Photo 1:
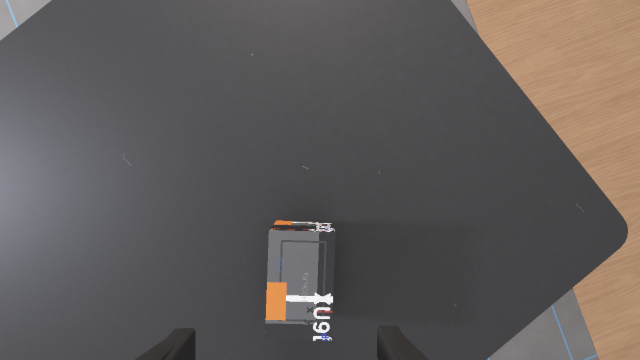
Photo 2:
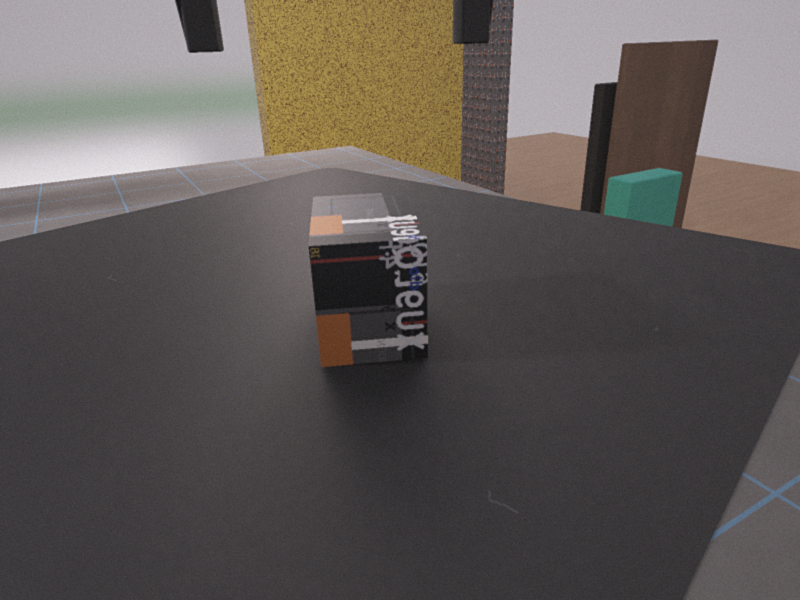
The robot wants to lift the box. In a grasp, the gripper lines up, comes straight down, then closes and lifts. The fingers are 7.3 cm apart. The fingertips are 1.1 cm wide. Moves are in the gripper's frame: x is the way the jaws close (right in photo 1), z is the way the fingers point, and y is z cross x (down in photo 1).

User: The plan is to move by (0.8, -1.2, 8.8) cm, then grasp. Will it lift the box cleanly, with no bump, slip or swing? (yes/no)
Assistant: yes
